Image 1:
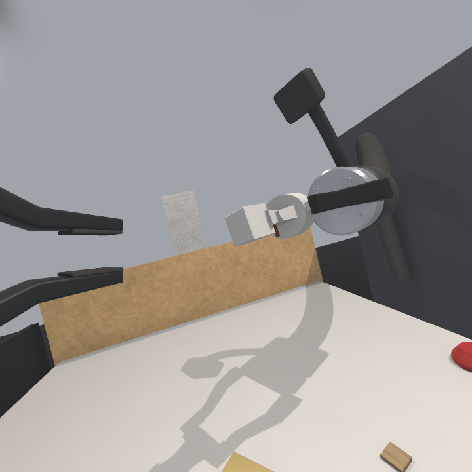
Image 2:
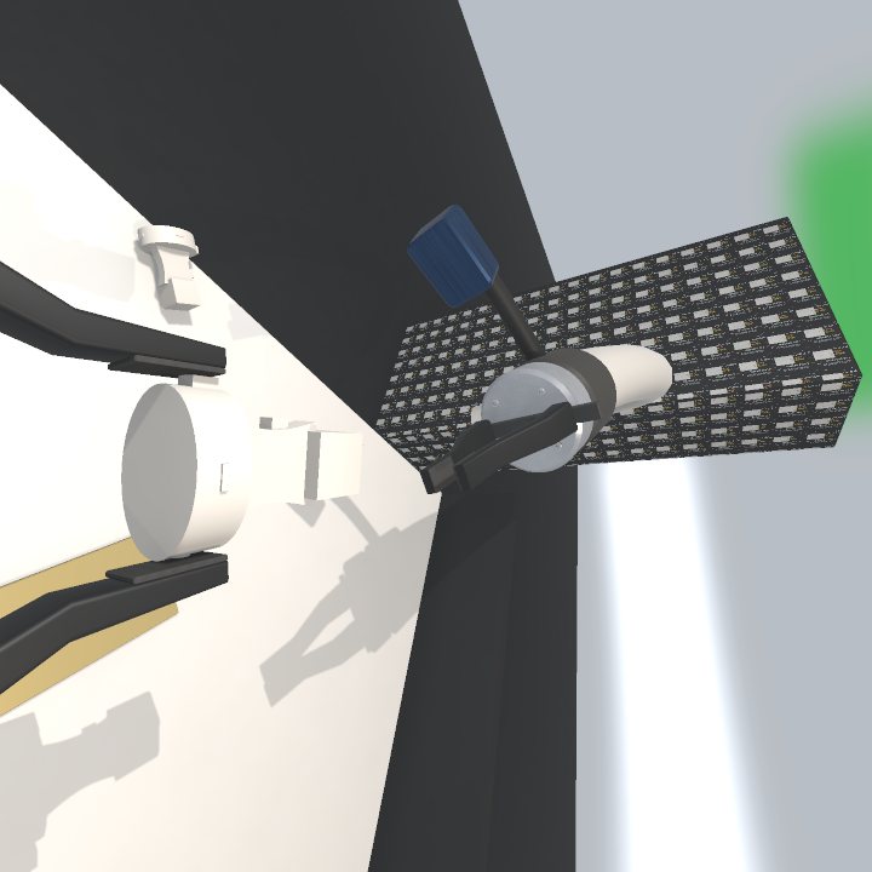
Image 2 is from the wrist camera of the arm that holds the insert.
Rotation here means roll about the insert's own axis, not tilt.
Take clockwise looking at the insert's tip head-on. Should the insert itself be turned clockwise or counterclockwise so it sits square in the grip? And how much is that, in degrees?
7.0° clockwise
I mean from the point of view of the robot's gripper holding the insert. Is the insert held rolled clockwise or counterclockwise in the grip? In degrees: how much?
7.0° clockwise
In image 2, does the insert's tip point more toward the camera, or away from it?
away
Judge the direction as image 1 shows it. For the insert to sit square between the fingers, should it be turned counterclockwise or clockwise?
clockwise
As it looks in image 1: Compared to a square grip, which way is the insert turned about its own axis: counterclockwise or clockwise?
counterclockwise
